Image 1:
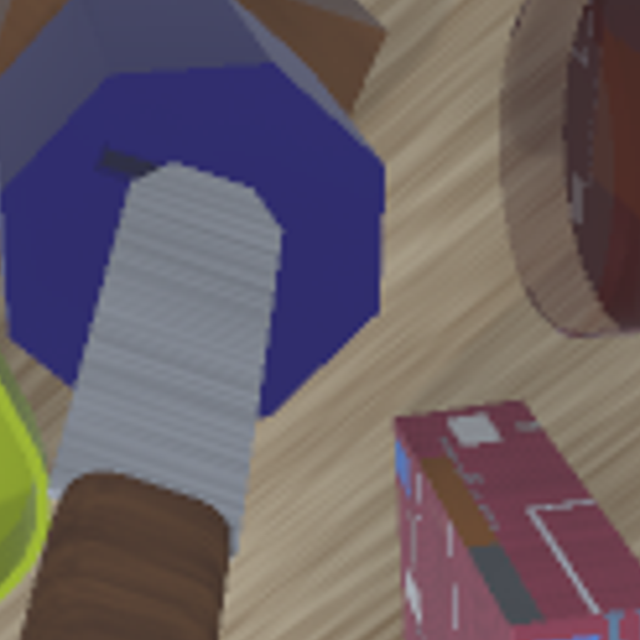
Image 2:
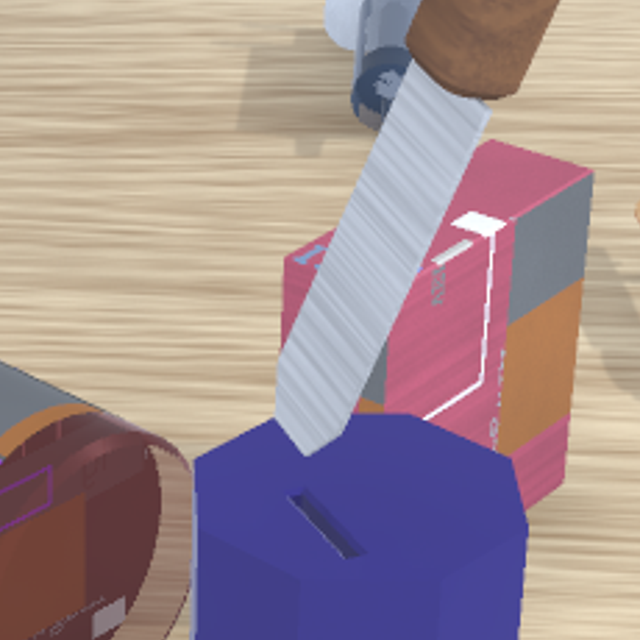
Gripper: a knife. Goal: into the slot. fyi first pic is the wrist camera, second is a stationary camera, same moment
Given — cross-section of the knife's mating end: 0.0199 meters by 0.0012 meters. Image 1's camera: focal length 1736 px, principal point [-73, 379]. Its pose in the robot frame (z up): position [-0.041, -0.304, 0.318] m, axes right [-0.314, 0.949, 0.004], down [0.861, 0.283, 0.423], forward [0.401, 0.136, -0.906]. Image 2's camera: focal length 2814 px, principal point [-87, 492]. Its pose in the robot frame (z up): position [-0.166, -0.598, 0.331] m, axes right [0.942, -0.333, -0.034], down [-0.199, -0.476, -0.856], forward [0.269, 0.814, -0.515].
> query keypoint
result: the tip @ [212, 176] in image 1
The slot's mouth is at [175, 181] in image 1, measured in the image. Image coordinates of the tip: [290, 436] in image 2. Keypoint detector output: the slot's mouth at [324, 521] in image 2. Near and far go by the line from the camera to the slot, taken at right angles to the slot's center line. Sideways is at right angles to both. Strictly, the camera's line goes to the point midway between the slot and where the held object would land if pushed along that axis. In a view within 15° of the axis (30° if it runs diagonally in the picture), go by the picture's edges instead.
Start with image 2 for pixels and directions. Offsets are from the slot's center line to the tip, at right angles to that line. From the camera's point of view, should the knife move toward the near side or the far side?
Toward the far side.
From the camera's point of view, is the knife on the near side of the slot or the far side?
The near side.
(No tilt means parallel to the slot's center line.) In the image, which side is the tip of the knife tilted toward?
Left
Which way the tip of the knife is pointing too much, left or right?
It points too much to the left.
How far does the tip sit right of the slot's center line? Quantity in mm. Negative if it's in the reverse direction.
-6
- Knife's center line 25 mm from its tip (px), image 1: [189, 287]
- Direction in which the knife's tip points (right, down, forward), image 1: [0.23, -0.61, 0.76]
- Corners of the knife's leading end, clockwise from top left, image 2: [274, 417], [277, 417], [307, 456], [304, 456]
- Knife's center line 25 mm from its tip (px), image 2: [349, 307]
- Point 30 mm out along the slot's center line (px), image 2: [332, 361]
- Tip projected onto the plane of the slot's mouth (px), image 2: [287, 531]
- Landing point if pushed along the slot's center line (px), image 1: [192, 136]
